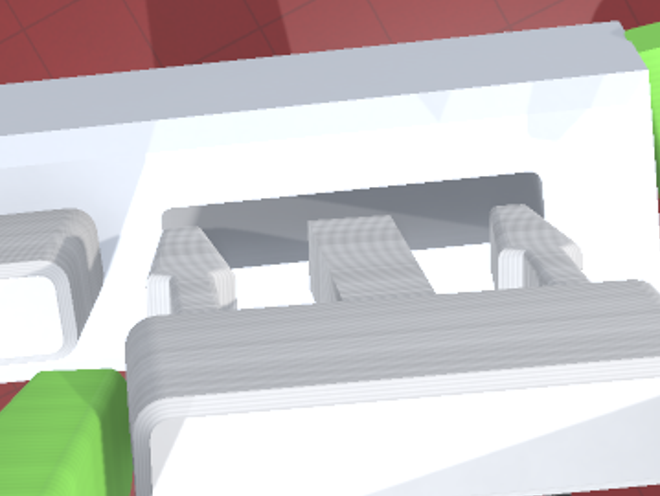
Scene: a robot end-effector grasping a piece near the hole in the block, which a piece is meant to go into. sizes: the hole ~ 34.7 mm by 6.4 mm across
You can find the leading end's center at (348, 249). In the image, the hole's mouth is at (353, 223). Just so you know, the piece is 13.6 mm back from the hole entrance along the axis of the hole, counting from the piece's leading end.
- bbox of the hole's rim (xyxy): [159, 170, 547, 275]
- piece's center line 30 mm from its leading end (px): (418, 393)
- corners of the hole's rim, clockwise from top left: (159, 209), (541, 170), (547, 237), (168, 275)
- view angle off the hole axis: 18°
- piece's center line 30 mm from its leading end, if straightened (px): (338, 398)
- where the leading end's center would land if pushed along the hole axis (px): (352, 200)
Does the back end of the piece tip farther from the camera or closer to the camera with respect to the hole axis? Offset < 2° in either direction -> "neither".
neither
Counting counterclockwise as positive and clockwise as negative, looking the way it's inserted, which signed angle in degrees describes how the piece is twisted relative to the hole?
-5°
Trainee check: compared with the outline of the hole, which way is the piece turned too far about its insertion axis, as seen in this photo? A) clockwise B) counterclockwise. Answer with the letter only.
A
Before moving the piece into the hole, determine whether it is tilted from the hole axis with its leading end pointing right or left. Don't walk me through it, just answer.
left
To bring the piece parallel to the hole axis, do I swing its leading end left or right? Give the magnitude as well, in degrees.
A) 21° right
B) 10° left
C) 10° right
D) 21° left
C
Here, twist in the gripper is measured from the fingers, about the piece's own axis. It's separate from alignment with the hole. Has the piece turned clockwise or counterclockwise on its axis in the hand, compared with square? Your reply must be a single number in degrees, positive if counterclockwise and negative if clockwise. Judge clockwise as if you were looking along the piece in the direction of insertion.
-2
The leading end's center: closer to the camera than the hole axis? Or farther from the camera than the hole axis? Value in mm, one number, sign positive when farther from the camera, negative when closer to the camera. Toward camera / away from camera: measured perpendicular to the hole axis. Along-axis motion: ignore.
-2.2
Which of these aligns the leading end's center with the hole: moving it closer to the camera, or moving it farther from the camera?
farther
